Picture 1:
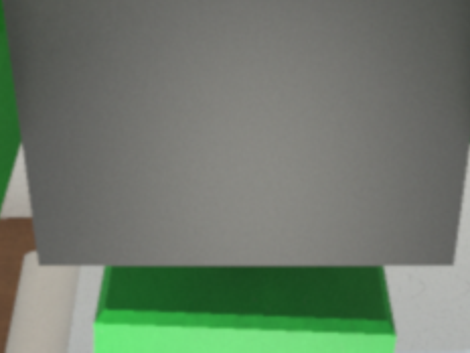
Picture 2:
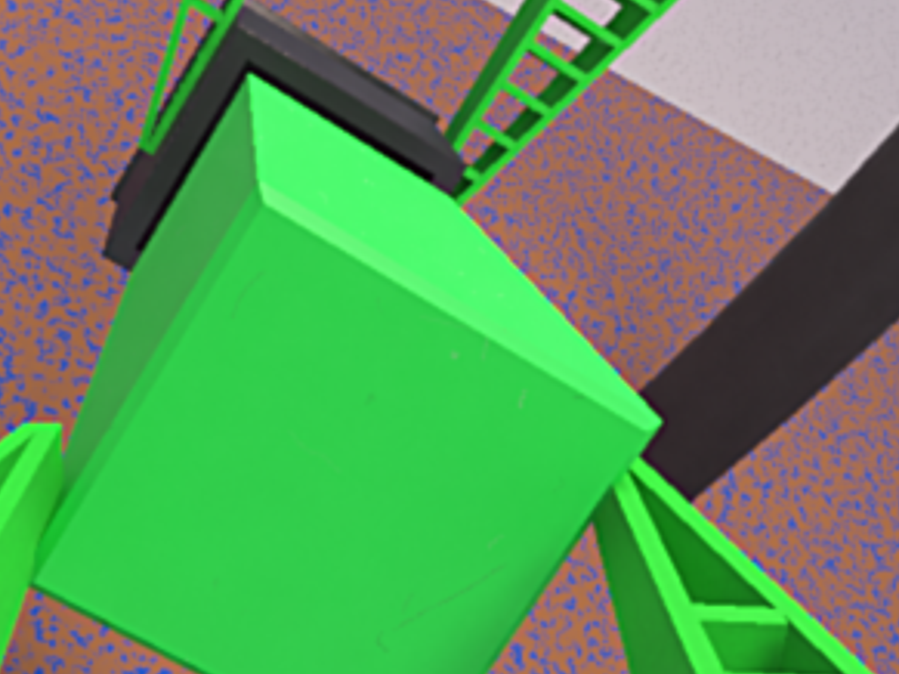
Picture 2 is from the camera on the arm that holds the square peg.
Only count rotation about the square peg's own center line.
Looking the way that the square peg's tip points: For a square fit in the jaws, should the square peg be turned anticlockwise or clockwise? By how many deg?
Anticlockwise, 29°

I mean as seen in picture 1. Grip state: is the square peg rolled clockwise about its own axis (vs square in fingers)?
No

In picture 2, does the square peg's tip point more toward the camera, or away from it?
Away
